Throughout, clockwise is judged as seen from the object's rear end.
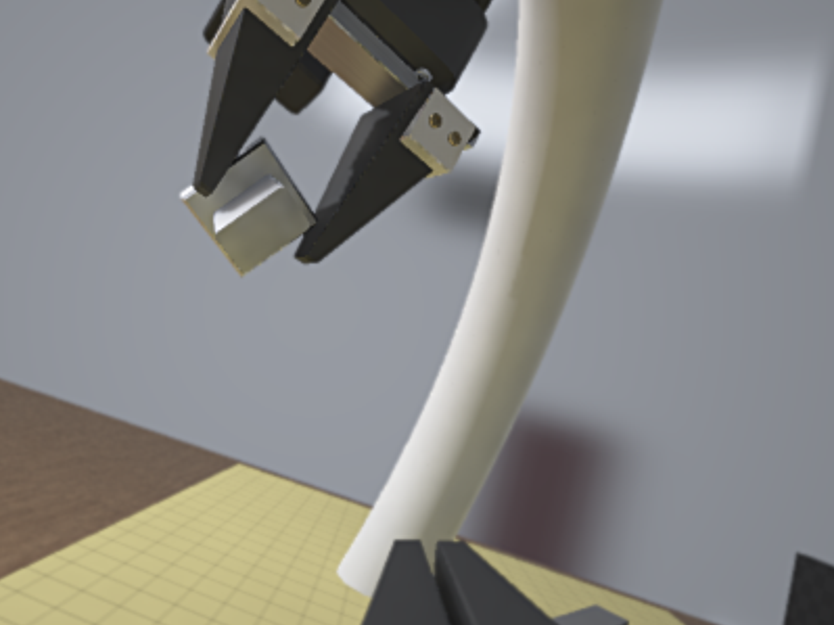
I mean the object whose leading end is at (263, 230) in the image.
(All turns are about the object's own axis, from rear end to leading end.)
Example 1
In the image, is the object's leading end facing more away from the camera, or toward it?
toward

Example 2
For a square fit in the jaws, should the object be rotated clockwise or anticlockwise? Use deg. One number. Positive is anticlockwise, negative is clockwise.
-19.8
